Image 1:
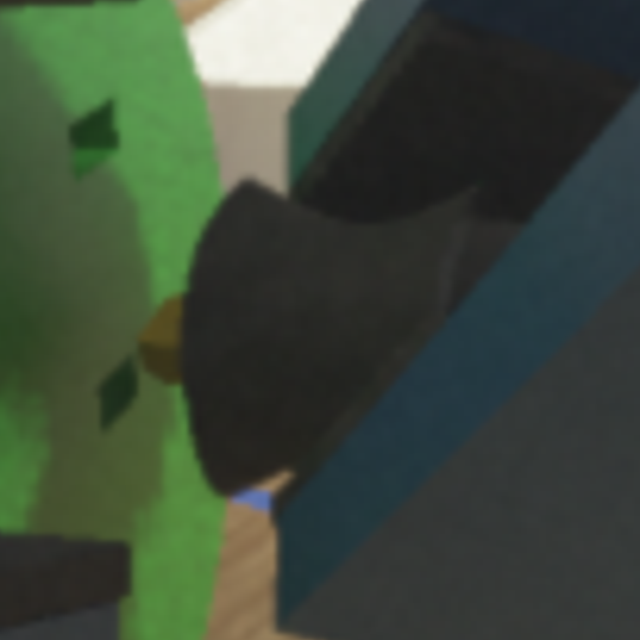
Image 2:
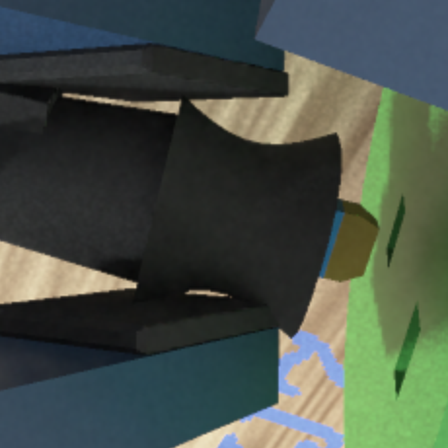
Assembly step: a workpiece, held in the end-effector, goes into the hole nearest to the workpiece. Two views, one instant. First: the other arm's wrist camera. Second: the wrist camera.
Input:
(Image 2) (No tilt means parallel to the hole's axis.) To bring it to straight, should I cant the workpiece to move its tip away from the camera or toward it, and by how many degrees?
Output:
Tip toward the camera, 4°
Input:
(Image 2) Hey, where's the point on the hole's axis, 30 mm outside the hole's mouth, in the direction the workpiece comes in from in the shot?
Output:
[44, 178]
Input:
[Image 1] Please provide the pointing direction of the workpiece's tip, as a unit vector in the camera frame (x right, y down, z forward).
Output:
[-0.93, -0.02, 0.37]
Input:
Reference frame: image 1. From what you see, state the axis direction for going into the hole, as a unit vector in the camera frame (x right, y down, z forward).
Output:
[-0.96, 0.00, 0.28]
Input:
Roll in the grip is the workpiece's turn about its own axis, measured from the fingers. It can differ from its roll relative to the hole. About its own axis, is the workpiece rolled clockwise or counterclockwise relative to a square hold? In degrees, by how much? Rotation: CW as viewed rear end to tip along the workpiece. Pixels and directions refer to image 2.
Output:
Clockwise, 24°
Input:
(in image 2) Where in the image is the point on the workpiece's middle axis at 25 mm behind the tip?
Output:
[68, 178]
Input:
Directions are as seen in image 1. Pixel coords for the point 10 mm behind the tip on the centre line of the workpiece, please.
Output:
[331, 341]
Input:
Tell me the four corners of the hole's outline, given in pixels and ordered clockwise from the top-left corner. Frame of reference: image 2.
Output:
[403, 191], [405, 211], [388, 269], [386, 248]
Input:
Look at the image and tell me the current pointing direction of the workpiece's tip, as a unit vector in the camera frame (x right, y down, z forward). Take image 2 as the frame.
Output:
[0.96, 0.23, 0.16]
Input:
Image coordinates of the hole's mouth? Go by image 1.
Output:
[118, 391]
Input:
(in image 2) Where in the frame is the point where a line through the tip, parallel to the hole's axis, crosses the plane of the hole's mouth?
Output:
[399, 251]
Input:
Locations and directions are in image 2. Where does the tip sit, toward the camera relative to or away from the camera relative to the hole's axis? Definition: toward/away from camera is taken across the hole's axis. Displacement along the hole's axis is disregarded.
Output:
Toward
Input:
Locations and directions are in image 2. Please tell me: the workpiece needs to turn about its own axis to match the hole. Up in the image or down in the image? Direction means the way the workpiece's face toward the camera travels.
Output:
Down
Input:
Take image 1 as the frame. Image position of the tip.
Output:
[153, 333]
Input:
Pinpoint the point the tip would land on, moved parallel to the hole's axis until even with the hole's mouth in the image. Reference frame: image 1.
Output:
[109, 333]
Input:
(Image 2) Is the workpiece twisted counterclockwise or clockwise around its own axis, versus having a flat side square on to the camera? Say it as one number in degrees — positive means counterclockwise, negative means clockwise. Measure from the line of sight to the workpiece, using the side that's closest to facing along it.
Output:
-25
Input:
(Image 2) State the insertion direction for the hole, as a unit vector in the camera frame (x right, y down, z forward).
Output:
[0.98, 0.15, 0.10]
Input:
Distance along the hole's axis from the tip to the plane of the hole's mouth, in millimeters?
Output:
3 mm
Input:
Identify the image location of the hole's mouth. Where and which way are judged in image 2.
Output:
[395, 230]
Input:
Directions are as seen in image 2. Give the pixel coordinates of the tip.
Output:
[370, 247]
